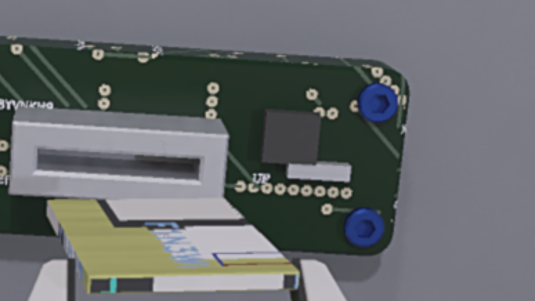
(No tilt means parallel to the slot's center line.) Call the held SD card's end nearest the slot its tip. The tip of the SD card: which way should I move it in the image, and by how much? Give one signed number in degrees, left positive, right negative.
-10°
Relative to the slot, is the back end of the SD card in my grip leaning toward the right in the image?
Yes
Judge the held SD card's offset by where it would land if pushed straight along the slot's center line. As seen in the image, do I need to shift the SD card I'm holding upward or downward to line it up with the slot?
downward
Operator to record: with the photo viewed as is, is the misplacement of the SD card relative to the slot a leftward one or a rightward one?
Rightward
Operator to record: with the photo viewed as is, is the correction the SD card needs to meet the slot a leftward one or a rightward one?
Leftward
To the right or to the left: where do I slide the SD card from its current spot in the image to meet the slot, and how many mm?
To the left, 1.7 mm
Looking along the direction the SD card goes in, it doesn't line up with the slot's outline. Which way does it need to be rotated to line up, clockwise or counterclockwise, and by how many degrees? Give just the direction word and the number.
clockwise 2
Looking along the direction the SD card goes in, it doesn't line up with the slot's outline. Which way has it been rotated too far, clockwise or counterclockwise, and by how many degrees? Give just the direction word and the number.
counterclockwise 2
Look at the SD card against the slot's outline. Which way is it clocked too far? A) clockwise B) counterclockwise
B
